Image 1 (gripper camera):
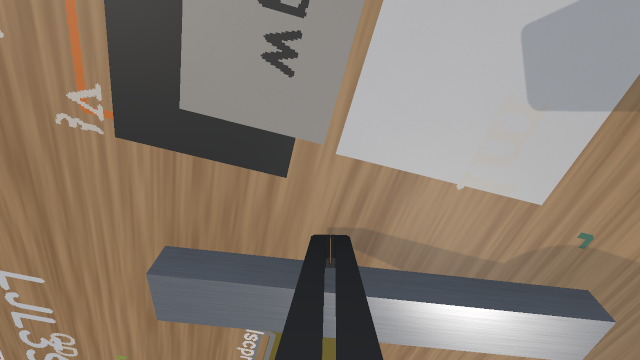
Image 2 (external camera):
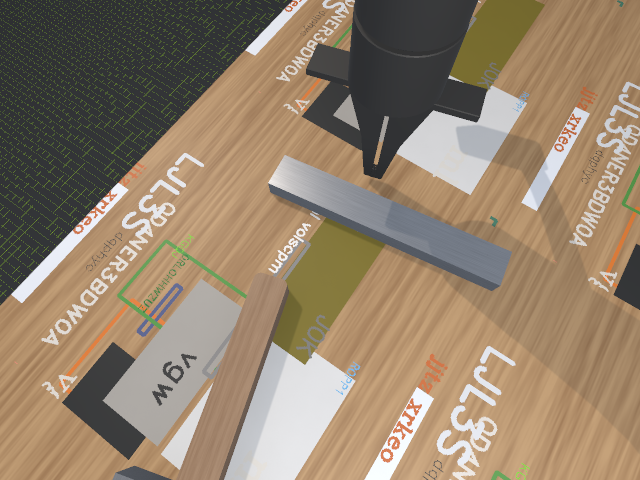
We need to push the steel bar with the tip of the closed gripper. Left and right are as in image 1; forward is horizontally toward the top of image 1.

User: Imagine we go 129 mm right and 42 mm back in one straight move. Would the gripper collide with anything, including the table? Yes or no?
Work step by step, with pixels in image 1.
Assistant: Path of the gripper's tip: (330, 238) to (600, 314)
Height above the table: 7 mm to 7 mm
After 82 mm, a finger hits the steel bar at (488, 309).
Answer: Yes
